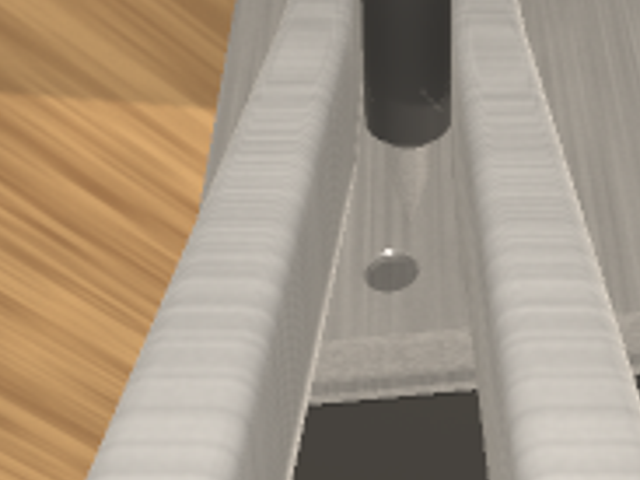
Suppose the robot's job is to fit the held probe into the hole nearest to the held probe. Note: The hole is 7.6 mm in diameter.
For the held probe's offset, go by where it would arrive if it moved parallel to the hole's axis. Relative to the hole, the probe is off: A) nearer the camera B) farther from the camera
A
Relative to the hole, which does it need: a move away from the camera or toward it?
away
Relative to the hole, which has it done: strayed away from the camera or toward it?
toward
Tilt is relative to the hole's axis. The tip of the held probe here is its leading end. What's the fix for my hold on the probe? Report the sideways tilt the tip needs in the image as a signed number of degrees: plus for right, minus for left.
6°
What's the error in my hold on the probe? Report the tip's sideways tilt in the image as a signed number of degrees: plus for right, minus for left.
-6°
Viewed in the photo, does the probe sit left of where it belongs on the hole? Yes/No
No
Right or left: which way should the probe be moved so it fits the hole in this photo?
left
